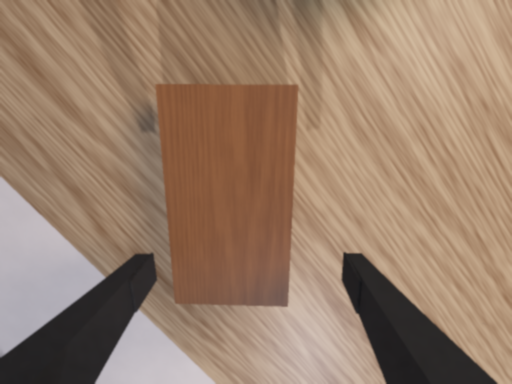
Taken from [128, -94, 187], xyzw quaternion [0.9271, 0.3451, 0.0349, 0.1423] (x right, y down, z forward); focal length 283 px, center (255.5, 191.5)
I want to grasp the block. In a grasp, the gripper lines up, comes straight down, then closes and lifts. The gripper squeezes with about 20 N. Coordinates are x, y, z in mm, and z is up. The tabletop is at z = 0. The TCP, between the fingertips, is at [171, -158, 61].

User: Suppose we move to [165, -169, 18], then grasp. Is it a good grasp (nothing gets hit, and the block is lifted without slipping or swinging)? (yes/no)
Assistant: yes

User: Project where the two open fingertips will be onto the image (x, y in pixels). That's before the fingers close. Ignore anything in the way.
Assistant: [162, 236] and [305, 235]

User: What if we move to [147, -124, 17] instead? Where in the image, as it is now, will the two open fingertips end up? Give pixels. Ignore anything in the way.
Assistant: [181, 168] and [335, 166]

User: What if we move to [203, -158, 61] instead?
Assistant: [205, 301] and [386, 302]
